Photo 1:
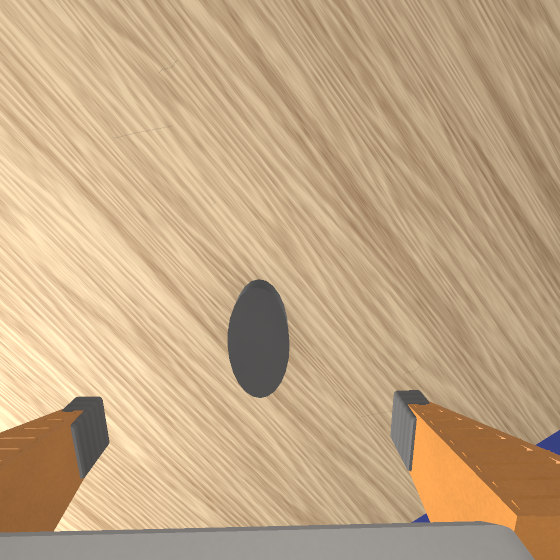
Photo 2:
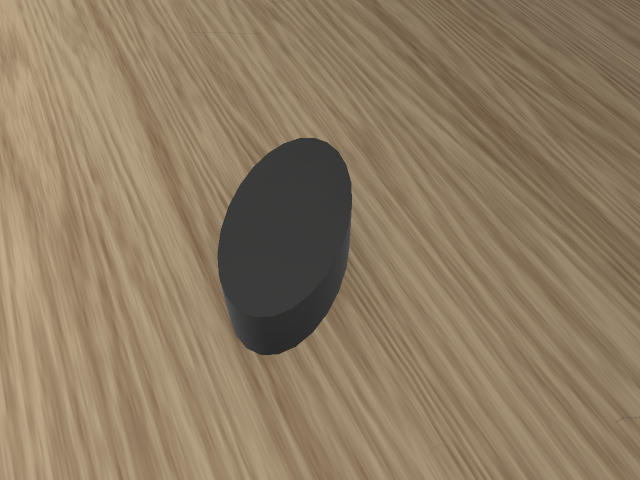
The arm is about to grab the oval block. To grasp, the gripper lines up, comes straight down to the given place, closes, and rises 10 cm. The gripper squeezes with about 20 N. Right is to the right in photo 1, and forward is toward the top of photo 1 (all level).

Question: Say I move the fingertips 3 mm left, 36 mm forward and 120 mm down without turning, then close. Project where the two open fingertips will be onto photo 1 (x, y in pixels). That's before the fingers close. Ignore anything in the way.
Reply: (189, 259) and (327, 257)

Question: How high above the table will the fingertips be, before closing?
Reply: 16 mm

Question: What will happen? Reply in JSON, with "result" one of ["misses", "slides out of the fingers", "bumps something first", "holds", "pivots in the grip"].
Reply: {"result": "misses"}

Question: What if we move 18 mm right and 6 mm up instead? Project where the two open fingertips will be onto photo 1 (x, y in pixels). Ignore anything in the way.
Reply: (154, 432) and (454, 426)

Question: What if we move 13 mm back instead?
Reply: (110, 453) and (387, 447)

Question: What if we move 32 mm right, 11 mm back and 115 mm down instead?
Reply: (241, 325) and (374, 323)

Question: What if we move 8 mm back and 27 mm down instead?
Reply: (143, 393) and (366, 389)

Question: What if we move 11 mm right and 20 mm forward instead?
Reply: (132, 366) and (429, 360)

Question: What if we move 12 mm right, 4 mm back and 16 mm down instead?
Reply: (161, 401) and (406, 397)
